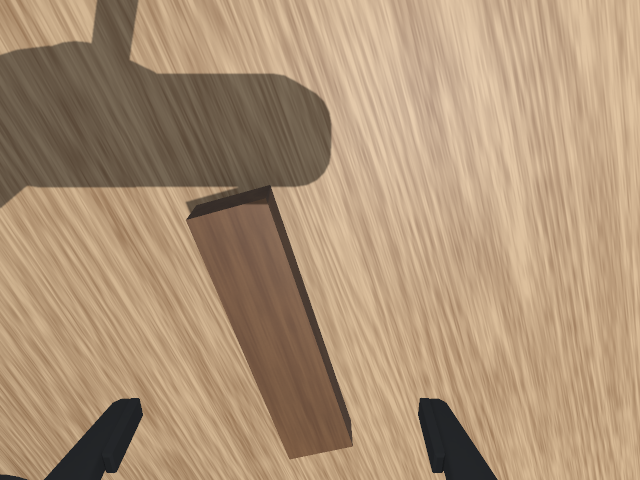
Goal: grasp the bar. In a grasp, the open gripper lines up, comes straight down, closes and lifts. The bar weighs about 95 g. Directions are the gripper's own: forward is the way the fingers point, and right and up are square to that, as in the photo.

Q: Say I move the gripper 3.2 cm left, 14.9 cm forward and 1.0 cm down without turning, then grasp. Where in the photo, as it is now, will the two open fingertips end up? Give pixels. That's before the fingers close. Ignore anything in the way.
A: (183, 216) and (304, 216)

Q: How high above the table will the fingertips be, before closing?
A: 0.6 cm

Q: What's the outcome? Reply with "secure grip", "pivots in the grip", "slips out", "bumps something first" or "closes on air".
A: secure grip
